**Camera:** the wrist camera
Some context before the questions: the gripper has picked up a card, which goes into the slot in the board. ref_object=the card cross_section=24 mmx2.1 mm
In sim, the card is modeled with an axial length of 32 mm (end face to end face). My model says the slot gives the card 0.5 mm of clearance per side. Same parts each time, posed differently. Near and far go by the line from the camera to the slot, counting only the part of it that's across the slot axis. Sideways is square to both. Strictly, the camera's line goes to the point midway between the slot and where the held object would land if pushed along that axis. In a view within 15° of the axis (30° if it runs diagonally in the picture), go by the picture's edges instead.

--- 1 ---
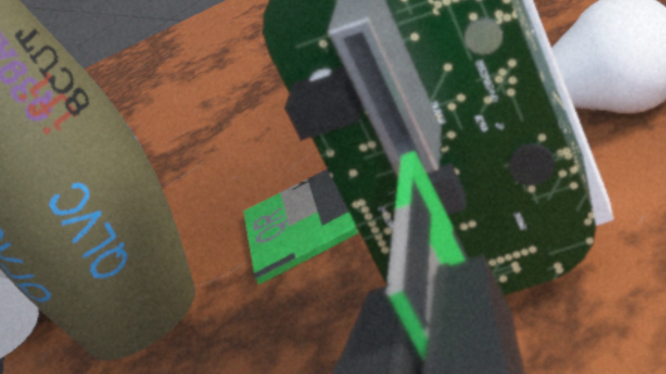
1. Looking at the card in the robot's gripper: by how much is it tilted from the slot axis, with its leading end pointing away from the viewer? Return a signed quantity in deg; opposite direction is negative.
1
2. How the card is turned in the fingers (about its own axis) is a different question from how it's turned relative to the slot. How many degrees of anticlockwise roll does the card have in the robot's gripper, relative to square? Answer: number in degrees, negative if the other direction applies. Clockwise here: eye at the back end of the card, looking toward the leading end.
0
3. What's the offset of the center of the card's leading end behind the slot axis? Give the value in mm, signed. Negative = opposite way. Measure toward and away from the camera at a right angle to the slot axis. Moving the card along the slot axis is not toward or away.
14.2
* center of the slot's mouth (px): (384, 104)
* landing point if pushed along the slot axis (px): (441, 187)
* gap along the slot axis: 7.5 mm

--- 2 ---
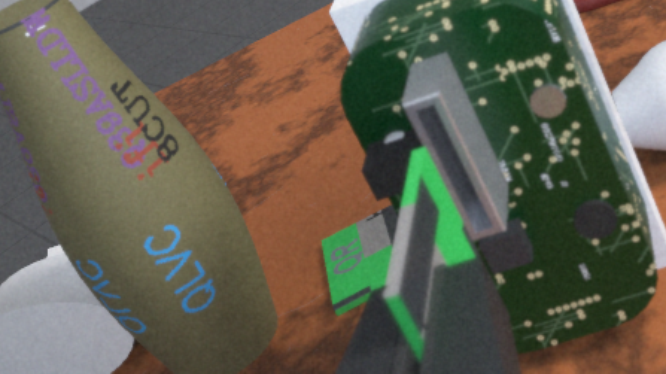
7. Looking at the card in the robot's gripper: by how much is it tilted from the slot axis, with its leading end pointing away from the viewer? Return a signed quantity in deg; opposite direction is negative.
0
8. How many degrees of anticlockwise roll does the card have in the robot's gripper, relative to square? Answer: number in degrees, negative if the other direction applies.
0
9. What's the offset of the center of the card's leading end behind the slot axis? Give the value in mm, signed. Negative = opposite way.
0.0
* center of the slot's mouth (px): (455, 170)
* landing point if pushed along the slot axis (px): (455, 170)
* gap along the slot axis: 10.8 mm

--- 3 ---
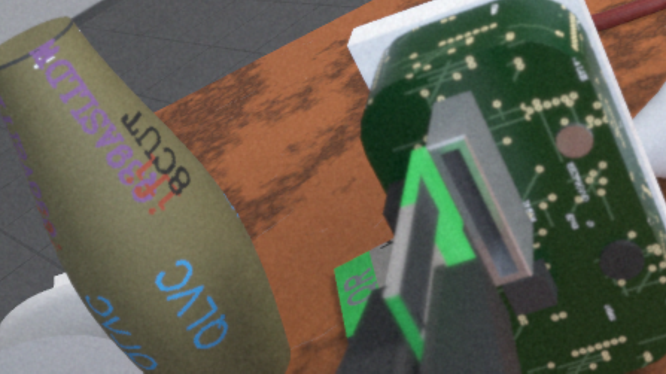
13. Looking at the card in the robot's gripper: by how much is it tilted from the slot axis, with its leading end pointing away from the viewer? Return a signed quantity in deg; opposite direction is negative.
0
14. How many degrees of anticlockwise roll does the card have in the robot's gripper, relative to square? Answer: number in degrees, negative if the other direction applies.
0
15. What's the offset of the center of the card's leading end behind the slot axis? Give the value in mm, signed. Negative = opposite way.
-2.8
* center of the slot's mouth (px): (480, 214)
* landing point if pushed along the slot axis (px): (452, 197)
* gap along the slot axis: 3.5 mm

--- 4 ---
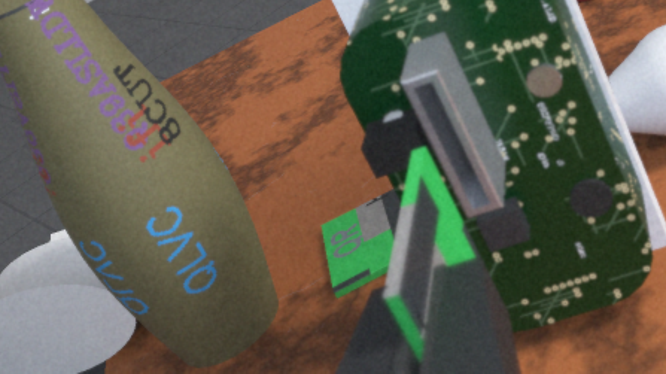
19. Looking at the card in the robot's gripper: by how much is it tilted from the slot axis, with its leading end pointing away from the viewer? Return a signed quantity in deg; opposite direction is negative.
0
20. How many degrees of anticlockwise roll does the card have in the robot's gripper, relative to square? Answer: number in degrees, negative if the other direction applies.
0
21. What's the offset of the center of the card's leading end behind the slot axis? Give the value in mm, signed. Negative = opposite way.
1.7
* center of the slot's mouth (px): (453, 147)
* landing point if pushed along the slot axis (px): (457, 157)
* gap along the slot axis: 14.7 mm

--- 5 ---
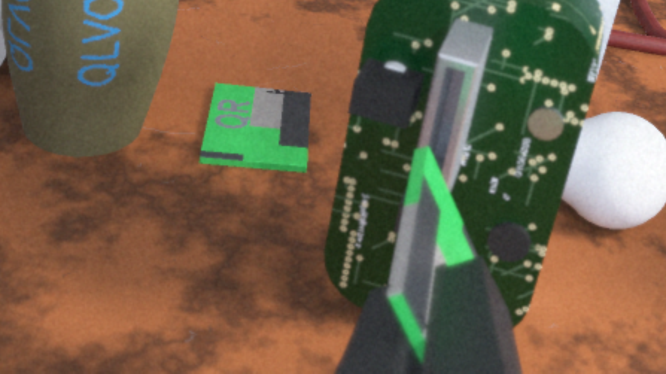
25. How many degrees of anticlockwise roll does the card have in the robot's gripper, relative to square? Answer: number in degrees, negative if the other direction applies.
-2
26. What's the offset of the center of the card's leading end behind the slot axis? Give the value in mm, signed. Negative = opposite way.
4.2
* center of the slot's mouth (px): (440, 135)
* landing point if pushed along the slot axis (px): (465, 168)
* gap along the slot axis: 11.8 mm

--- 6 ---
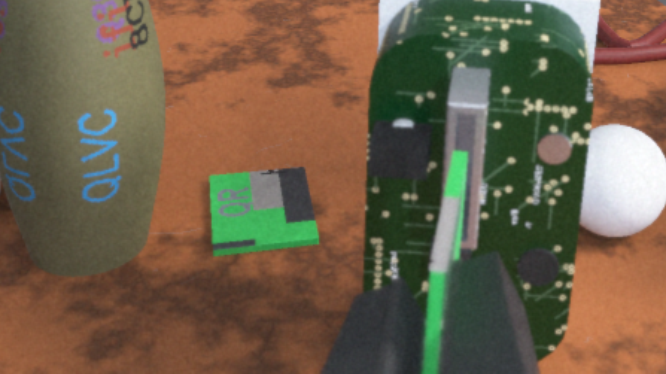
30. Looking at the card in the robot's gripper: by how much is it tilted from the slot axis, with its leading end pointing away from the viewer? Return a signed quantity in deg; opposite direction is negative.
4
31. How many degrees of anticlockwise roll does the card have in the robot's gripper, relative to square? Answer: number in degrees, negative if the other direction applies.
-26
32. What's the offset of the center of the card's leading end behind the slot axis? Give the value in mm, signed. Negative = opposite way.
-3.0
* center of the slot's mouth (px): (462, 179)
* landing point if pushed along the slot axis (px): (462, 163)
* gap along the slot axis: 16.8 mm

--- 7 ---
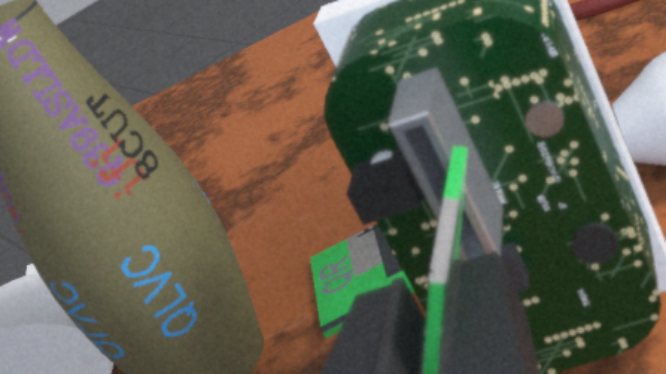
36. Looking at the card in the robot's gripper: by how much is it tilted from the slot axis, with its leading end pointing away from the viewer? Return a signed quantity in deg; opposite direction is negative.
3
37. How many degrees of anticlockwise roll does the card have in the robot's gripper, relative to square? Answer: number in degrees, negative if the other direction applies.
-26
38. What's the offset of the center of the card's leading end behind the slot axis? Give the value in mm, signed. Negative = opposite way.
3.1
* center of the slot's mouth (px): (445, 194)
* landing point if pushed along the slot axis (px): (455, 212)
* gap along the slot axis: 0.7 mm
